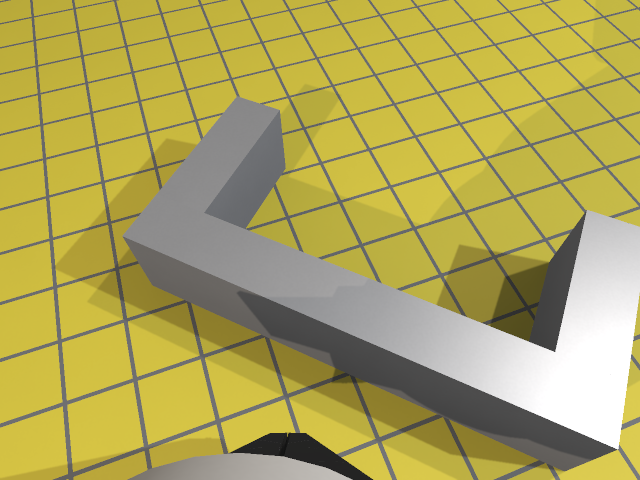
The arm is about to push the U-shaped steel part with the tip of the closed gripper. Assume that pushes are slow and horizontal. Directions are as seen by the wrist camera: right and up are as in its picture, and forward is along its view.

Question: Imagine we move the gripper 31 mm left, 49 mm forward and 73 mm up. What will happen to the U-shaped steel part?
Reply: It slides, and turns clockwise by about 20° (seen from above).

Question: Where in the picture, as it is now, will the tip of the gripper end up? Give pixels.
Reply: [210, 184]

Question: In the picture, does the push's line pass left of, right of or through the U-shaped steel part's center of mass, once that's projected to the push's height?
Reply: Left of it
